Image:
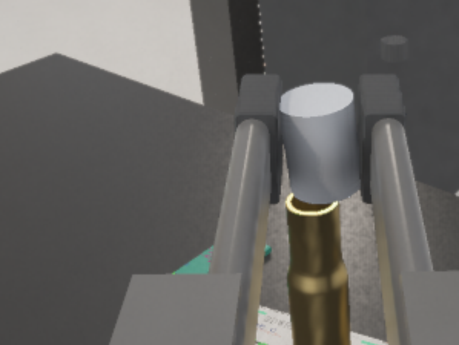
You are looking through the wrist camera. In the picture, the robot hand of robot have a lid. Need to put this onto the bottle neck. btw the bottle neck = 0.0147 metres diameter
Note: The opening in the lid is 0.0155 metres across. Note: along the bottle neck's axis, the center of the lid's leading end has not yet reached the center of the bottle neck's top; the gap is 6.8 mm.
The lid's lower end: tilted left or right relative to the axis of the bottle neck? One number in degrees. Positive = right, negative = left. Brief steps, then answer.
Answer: Lower end at (326, 184)
20 mm back along its center line: (317, 117)
If it were straight, that would be at (322, 117)
The difference has a component of 5.1 px left
At about 3.96 px/mm, that's 5.1 / 3.96 = 1.3 mm
Its rear end leans asin(1.3 / 20) = 4° that way, so its lower end points right
So: 4
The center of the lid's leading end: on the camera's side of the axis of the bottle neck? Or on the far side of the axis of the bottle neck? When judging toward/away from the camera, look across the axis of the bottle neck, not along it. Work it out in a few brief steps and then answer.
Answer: Lower end at (326, 184), bottle neck at (312, 200)
Gap along the axis ≈ 6.8 mm
Pushed straight on, it lands at (327, 206)
Its miss has a component of 7.0 px towards the camera
Scale that way ≈ 2.01 px/mm
Offset = 7.0 / 2.01 = 3.5 mm
So: camera's side
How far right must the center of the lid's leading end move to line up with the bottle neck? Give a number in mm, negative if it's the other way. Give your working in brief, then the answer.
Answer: Lower end at (326, 184), bottle neck at (312, 200)
Gap along the axis ≈ 6.8 mm
Pushed straight on, it lands at (327, 206)
Its miss has a component of 14.9 px right
Scale that way ≈ 3.7 px/mm
Offset = 14.9 / 3.7 = 4.0 mm
So: -4.0
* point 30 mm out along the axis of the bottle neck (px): (305, 101)
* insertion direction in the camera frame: [0.04, 0.88, 0.47]
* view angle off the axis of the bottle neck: 57°
